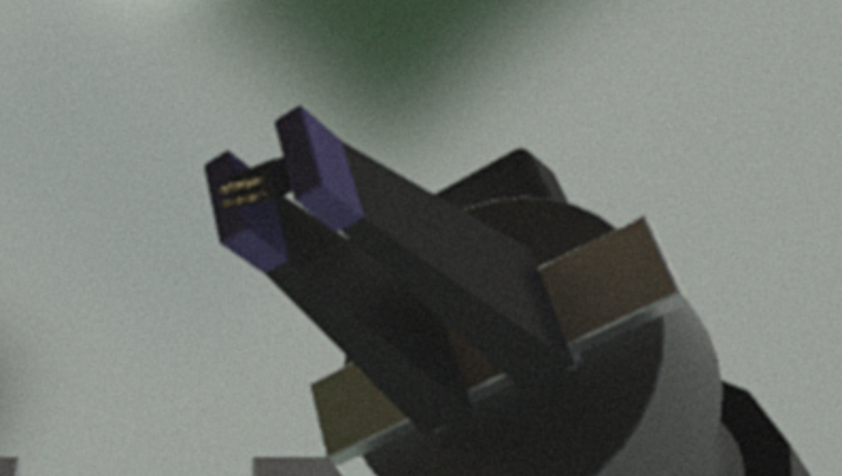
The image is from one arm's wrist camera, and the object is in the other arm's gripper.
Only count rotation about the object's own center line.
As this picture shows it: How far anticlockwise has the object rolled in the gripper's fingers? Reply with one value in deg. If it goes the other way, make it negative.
-18

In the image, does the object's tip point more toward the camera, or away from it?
Toward
